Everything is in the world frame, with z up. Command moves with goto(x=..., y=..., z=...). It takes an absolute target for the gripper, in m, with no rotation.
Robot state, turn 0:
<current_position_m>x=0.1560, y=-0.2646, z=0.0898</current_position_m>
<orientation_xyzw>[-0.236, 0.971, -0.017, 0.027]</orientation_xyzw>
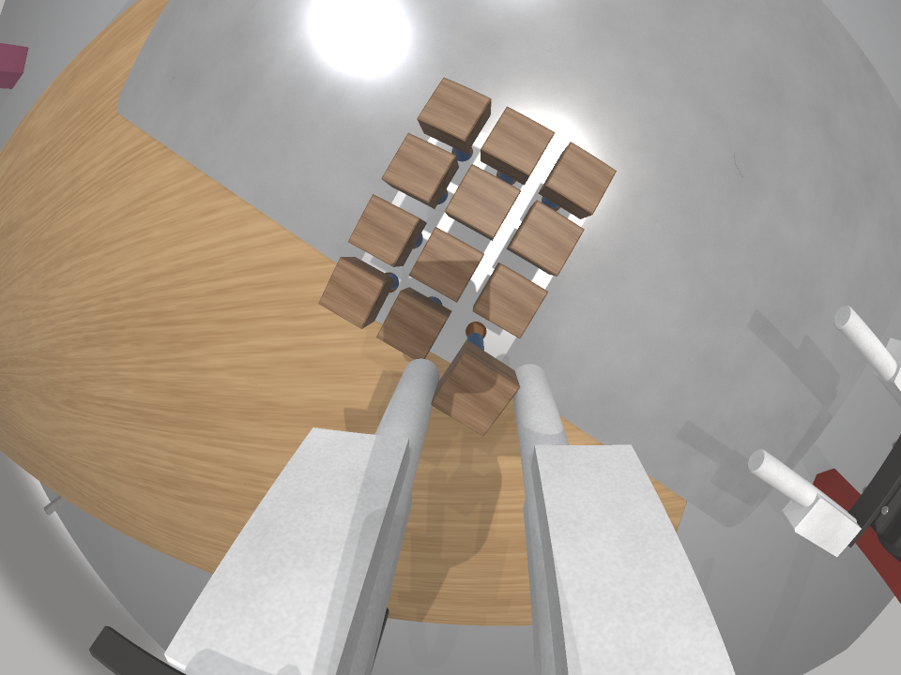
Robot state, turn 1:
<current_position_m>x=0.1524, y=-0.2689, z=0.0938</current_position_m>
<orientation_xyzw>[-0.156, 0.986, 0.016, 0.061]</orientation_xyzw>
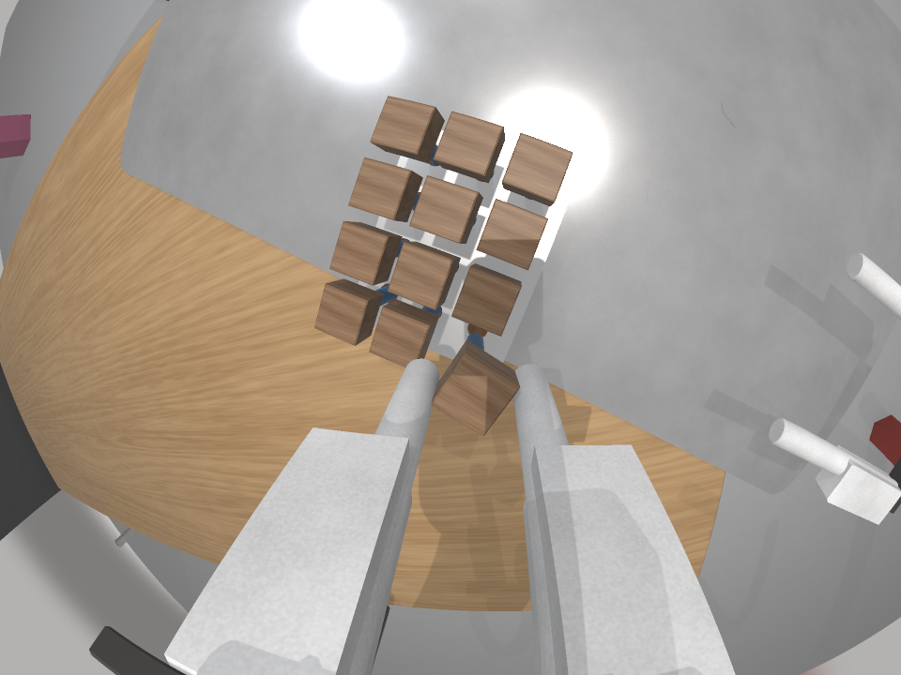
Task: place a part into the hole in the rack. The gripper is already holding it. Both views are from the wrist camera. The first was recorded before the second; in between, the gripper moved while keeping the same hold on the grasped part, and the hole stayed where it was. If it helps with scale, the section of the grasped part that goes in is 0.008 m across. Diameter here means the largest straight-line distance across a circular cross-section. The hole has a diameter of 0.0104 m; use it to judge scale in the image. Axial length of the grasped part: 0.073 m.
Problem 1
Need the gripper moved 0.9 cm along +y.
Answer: goto(x=0.1524, y=-0.2599, z=0.0938)
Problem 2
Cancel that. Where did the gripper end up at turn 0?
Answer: x=0.1560, y=-0.2646, z=0.0898
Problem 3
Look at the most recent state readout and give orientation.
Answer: [-0.156, 0.986, 0.016, 0.061]
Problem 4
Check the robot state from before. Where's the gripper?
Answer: x=0.1524, y=-0.2689, z=0.0938
